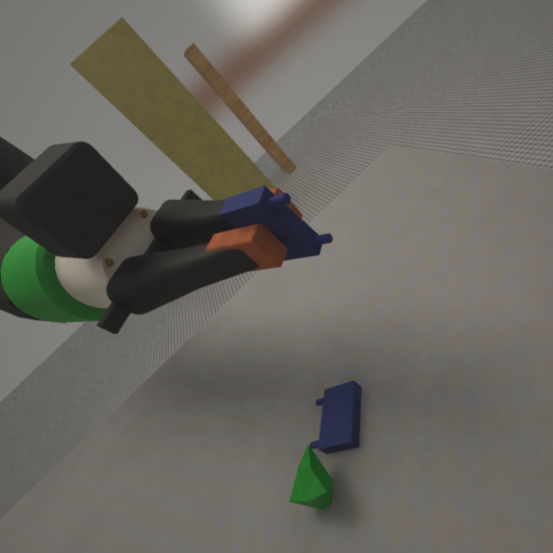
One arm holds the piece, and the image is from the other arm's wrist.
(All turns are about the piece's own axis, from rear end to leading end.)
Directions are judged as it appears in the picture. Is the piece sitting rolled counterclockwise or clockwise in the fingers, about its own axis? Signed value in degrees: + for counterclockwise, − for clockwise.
6.2

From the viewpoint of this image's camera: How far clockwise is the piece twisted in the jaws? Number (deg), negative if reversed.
-6.2

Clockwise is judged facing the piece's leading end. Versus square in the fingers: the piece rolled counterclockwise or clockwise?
counterclockwise
